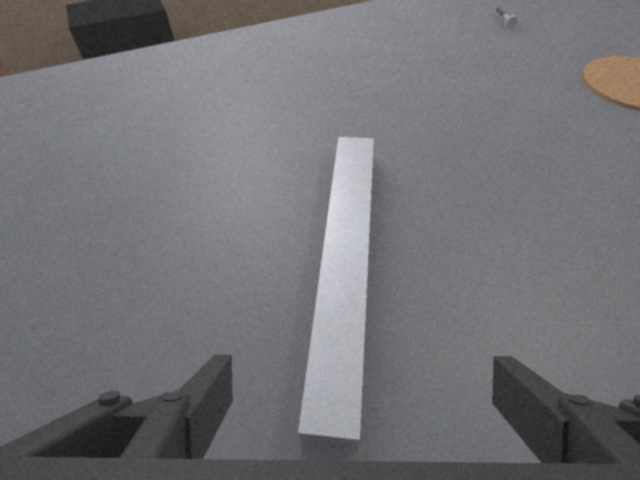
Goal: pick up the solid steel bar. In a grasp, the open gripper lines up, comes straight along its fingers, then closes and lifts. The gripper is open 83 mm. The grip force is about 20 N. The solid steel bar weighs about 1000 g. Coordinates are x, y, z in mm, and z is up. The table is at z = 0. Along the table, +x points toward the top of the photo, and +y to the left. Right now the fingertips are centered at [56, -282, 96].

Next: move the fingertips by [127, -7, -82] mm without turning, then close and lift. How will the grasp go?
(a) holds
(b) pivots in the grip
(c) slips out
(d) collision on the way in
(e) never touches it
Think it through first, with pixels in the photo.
Open fingertips: [290, 241] and [415, 241]
Their height above the table: 13 mm
Way in: clear.
The fingers overlap it by 17 mm from their tips.
Width at the pads: 30 mm
Once gripped, the pads press on it about 5° from head-on.
Weight: about 1000 g
Center of mass: [345, 255]
The pads can hold that.
Answer: a

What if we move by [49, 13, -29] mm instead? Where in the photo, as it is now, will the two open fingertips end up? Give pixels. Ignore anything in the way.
[230, 298] and [414, 298]

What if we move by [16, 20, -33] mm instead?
[204, 371] and [408, 373]

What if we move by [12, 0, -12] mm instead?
[242, 360] and [473, 362]

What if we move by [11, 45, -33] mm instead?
[138, 386] and [345, 387]

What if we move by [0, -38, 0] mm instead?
[351, 377] and [615, 379]

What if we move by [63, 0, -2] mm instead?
[253, 235] and [451, 234]

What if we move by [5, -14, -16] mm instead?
[281, 383] and [516, 385]

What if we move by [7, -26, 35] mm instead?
[307, 300] and [623, 300]
